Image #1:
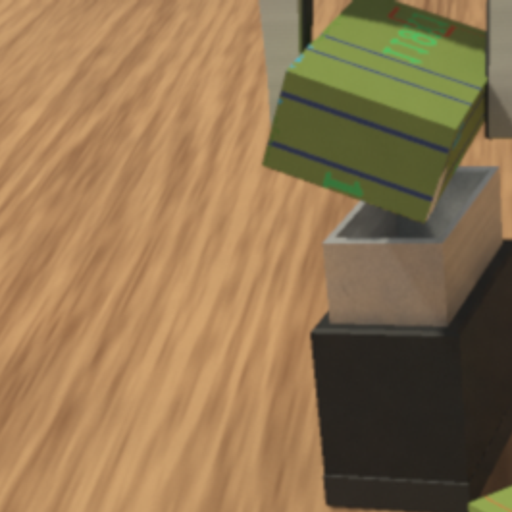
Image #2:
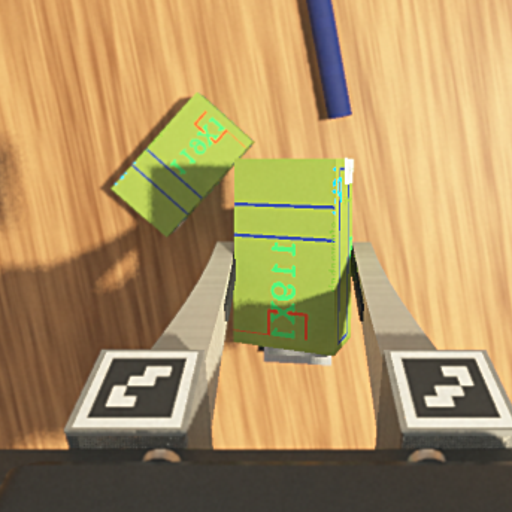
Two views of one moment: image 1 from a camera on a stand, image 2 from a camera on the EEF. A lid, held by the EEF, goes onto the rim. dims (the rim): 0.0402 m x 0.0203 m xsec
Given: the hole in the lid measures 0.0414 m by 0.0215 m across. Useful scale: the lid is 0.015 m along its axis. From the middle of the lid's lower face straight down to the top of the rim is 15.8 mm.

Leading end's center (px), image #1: (378, 145)
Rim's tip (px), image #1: (414, 203)
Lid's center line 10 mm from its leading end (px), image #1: (396, 85)
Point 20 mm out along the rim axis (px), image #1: (406, 86)
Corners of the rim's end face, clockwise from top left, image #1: (390, 167), (499, 166), (442, 243), (322, 243)
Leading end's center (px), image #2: (304, 245)
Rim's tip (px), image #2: (300, 298)
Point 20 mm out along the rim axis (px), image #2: (301, 319)
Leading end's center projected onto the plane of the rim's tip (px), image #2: (303, 235)
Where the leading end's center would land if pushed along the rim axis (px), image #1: (385, 240)
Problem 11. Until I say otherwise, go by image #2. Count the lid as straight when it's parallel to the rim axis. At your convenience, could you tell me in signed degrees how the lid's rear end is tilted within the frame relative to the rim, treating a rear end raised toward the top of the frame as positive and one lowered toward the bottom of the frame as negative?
+1.6°
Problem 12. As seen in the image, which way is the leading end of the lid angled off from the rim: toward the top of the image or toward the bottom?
bottom
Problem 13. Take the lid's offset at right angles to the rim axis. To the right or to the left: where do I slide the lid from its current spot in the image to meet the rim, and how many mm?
To the left, 0.8 mm
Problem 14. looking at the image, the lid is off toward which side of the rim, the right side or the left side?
the right side
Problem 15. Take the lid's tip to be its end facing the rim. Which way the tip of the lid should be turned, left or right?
It should be turned to the left.
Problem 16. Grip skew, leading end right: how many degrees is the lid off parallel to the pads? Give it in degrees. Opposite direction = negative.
21.3
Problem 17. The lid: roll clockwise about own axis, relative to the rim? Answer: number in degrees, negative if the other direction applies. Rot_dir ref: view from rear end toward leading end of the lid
-3.1
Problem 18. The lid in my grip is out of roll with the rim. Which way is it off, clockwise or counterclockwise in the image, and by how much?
Counterclockwise, by 3.1°.
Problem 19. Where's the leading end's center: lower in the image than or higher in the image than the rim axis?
Higher
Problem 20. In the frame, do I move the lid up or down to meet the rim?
down
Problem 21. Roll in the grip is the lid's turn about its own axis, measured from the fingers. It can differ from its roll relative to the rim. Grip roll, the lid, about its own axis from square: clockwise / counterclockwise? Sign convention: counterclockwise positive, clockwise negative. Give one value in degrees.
-0.3
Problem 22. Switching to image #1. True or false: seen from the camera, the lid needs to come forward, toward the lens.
False
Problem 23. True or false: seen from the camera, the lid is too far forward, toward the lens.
True
